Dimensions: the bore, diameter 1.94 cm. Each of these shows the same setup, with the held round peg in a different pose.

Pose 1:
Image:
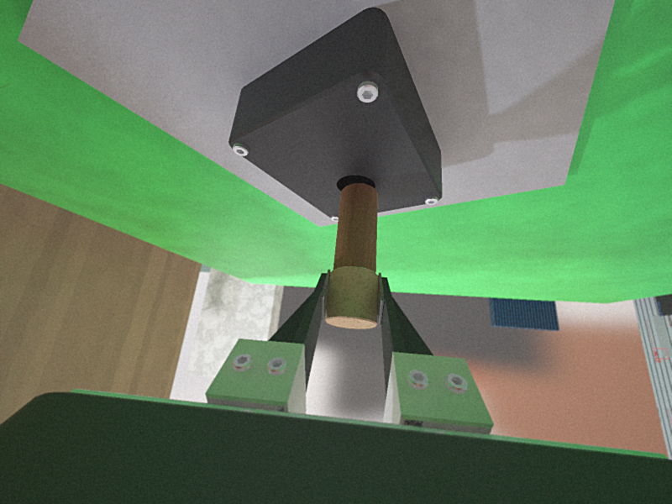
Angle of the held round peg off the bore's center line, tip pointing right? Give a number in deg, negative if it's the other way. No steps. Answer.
-0.2
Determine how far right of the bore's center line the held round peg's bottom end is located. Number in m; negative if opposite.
0.0021
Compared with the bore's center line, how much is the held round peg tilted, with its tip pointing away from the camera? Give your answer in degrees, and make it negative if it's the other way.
9.1
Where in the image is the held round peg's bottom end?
[359, 192]
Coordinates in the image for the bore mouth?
[355, 186]
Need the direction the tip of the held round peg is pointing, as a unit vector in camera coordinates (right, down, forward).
[0.09, -0.90, 0.44]

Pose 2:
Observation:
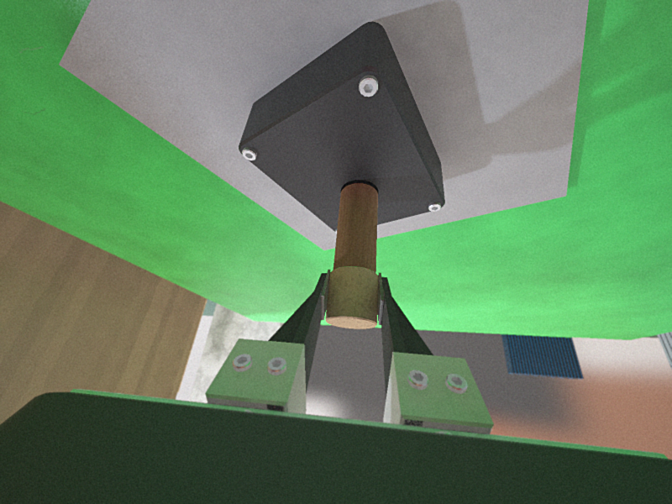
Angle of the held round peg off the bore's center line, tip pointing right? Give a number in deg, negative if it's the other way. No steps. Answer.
0.0
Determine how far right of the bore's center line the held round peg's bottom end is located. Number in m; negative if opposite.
0.0000
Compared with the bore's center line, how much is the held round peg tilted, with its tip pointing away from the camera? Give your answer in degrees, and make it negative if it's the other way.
0.0
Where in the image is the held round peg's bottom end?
[359, 192]
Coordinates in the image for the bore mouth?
[359, 192]
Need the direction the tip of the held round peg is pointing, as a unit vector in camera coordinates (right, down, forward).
[0.09, -0.90, 0.44]

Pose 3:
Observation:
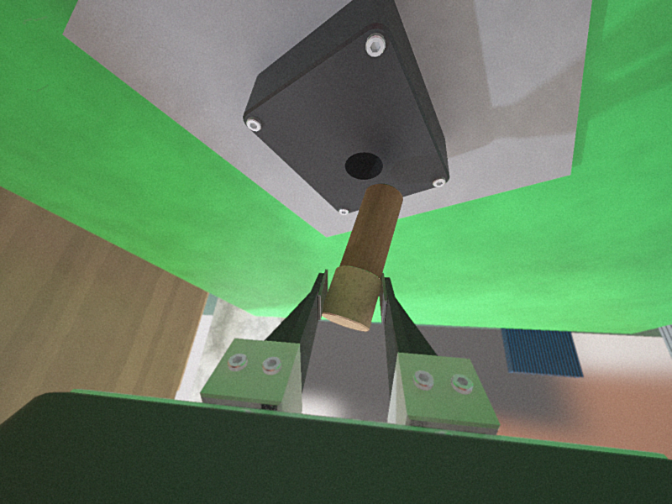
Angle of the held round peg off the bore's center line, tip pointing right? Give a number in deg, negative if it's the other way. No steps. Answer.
13.7
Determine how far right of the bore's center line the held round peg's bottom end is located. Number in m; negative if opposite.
0.0111
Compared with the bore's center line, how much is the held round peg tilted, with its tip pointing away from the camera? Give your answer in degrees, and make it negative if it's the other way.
-1.9
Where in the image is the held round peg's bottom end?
[385, 193]
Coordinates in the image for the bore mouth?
[363, 166]
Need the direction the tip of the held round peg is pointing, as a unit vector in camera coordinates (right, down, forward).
[0.32, -0.88, 0.36]

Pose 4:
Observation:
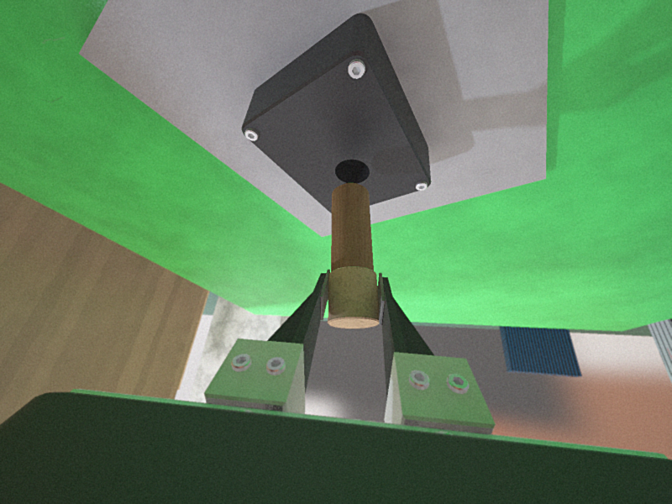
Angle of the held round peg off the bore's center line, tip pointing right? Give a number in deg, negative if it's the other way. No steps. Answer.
-5.0
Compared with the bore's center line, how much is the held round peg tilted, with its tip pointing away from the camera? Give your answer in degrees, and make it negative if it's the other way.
0.1
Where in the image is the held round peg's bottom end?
[350, 192]
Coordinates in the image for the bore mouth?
[352, 172]
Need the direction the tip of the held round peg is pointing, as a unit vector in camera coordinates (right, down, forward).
[0.00, -0.90, 0.44]

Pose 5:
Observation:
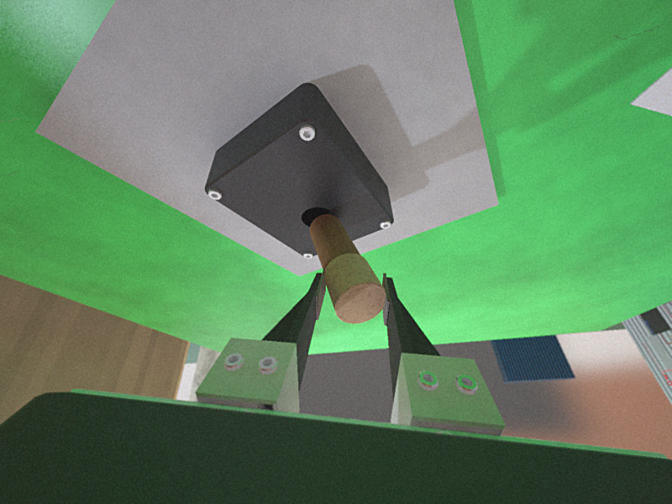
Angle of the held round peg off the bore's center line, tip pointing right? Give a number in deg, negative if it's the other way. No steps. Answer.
-11.4
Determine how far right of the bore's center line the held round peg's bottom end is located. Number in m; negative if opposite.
0.0041
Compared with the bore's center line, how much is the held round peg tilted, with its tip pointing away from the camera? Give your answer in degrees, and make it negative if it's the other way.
26.2
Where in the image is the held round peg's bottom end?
[325, 227]
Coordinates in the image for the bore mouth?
[318, 218]
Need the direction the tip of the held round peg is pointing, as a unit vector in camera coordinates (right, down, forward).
[-0.25, -0.52, 0.82]

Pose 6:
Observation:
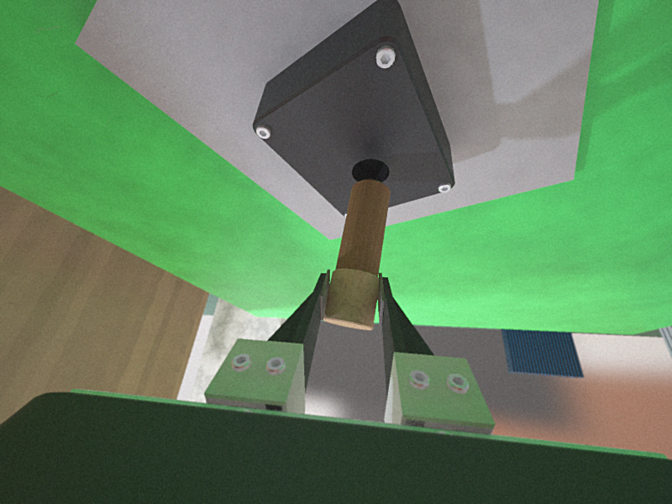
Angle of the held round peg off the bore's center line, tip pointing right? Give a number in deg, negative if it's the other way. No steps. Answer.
6.5
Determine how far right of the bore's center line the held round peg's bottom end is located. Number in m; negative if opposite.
0.0008
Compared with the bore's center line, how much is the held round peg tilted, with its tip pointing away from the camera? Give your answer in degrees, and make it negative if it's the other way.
-5.8
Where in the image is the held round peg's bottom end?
[371, 188]
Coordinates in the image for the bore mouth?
[370, 172]
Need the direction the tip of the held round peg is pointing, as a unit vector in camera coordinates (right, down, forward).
[0.19, -0.92, 0.33]

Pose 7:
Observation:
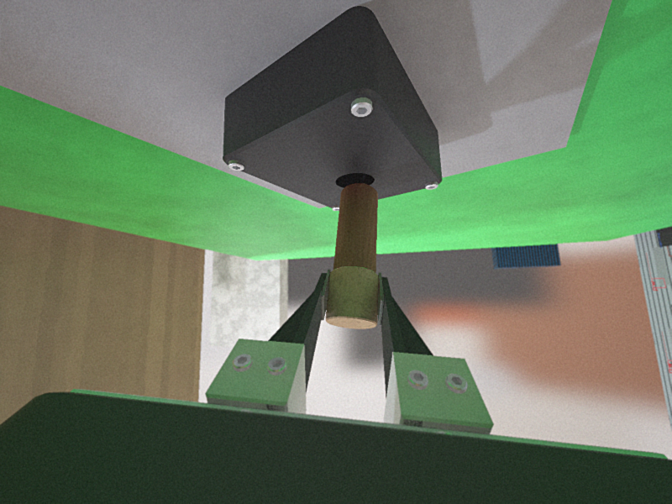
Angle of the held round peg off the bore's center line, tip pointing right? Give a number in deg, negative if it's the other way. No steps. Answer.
5.0
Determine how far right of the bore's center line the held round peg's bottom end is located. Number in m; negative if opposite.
0.0021
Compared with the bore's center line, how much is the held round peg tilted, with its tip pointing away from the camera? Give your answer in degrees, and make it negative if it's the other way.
18.1
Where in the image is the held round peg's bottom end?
[359, 192]
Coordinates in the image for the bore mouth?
[354, 181]
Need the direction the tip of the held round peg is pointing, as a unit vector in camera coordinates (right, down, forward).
[0.09, -0.90, 0.44]

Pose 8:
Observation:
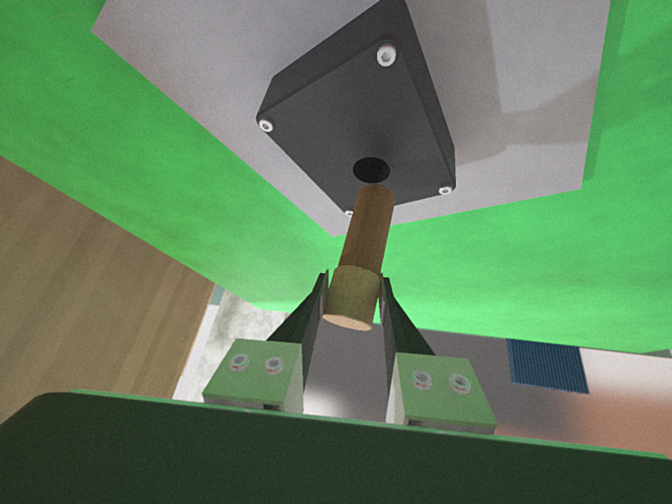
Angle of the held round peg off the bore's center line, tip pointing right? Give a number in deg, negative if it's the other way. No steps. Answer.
5.8
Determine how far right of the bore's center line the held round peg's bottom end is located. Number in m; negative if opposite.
0.0045
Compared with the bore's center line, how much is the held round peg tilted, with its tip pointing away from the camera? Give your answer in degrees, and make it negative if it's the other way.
-0.3
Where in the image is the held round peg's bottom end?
[377, 194]
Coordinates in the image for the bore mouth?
[371, 171]
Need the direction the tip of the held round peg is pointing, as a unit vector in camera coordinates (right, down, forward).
[0.25, -0.88, 0.41]
